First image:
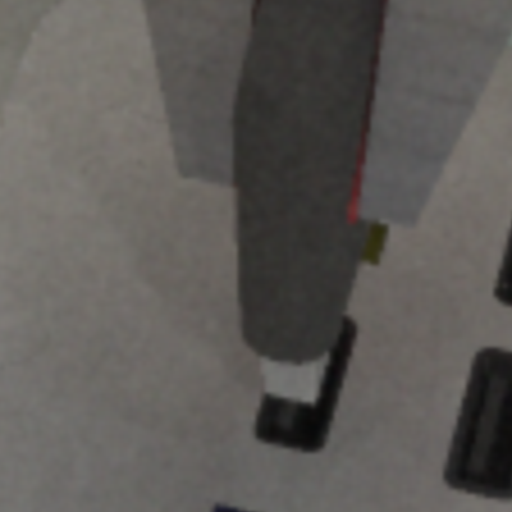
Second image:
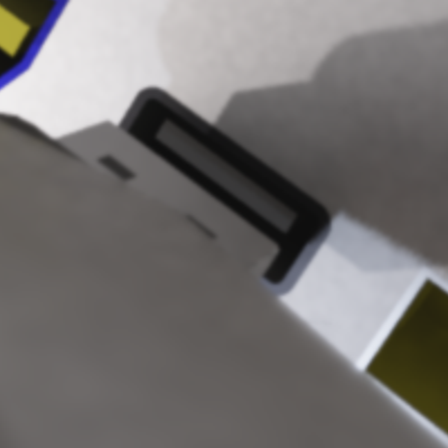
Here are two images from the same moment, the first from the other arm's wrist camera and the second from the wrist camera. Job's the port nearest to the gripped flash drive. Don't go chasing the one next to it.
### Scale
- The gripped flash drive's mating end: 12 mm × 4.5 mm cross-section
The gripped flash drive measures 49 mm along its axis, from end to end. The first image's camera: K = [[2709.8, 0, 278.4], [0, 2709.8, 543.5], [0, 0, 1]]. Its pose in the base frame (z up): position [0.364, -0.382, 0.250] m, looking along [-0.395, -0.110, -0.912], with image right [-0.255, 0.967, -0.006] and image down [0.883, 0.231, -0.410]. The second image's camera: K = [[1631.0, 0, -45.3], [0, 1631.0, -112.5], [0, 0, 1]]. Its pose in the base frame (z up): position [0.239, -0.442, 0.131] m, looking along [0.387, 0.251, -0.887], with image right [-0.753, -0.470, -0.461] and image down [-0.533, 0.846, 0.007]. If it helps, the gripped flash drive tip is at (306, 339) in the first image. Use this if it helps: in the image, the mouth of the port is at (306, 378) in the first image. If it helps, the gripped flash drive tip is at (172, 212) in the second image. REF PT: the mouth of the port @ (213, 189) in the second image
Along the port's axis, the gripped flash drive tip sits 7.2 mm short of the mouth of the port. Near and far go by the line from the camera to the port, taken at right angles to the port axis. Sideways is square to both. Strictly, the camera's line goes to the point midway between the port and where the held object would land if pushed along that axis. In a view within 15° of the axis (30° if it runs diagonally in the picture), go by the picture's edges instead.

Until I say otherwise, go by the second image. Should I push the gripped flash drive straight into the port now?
Yes. It's lined up and straight, so guide it straight in.
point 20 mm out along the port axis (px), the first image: (306, 264)
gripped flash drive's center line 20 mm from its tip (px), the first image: (307, 218)
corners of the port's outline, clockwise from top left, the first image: (296, 311), (351, 324), (316, 447), (259, 434)
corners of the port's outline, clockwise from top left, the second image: (150, 93), (323, 219), (278, 288), (109, 160)
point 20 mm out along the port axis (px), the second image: (82, 259)
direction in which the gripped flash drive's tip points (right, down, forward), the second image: [0.46, -0.01, 0.89]
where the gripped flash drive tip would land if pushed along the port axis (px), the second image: (213, 190)
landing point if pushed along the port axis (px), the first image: (306, 378)
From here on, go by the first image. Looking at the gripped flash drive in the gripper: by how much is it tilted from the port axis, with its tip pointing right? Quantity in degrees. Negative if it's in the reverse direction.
0
